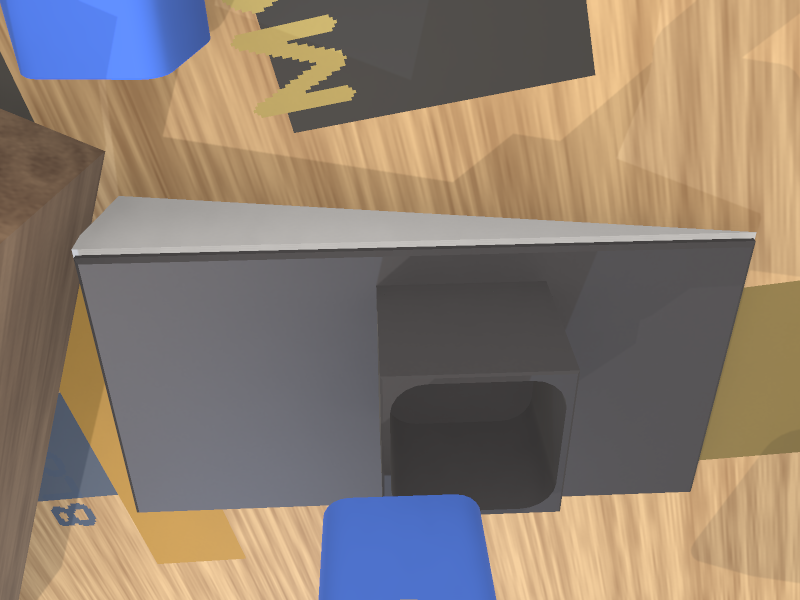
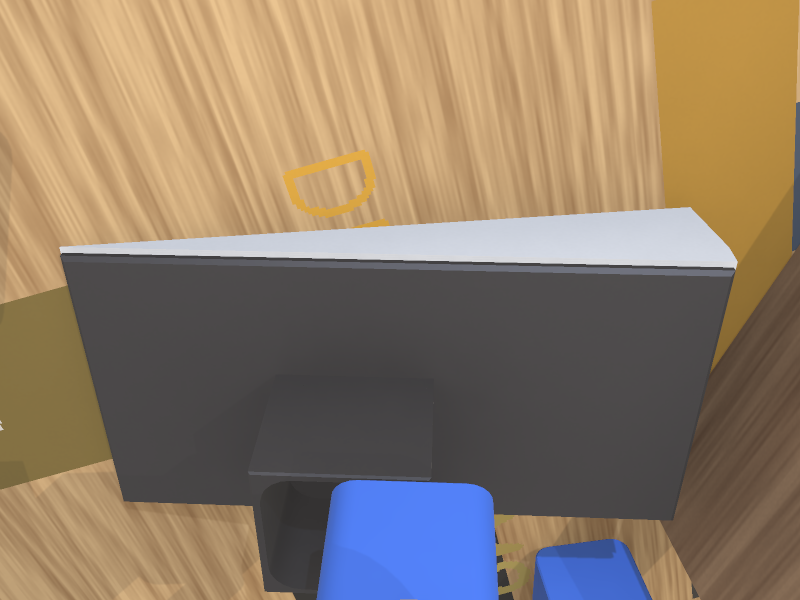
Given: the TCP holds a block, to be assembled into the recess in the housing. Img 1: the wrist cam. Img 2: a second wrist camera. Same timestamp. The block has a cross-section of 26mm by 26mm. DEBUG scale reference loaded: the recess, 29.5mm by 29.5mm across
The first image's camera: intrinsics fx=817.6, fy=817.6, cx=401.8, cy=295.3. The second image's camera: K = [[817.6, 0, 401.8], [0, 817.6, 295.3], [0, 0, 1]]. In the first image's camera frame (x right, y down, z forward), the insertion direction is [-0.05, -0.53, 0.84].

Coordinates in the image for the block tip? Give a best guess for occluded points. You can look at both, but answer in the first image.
(402, 553)
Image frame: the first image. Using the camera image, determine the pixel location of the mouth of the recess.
(476, 450)
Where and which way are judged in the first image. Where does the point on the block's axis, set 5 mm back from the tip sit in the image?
(403, 575)
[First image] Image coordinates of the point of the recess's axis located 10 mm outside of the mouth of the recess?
(483, 492)
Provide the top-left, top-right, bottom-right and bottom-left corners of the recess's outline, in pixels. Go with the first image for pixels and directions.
(389, 385), (570, 379), (552, 507), (391, 513)
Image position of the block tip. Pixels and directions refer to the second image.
(411, 531)
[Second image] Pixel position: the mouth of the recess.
(342, 539)
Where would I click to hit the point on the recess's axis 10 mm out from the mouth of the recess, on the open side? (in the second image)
(336, 584)
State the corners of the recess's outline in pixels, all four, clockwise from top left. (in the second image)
(256, 479), (422, 485), (420, 594), (271, 588)
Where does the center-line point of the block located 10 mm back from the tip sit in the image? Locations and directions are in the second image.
(409, 584)
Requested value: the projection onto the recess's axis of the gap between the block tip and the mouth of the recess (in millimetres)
9.8 mm
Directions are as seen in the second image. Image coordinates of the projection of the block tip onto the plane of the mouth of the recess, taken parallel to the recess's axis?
(413, 488)
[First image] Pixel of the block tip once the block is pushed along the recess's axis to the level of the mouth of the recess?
(399, 509)
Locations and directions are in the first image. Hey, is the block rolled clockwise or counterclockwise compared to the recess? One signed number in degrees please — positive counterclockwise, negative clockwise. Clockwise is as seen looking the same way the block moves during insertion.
0
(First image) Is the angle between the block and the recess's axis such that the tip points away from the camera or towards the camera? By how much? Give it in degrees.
Away, 4°
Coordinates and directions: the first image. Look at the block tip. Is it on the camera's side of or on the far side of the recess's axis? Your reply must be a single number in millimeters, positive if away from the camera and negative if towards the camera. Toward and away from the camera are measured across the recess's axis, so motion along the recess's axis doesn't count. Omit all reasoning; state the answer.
12.4
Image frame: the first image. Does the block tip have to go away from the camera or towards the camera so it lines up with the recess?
Towards
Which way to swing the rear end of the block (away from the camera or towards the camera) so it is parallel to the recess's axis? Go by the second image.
Towards
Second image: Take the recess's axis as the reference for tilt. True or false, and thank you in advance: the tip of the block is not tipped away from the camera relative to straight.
True
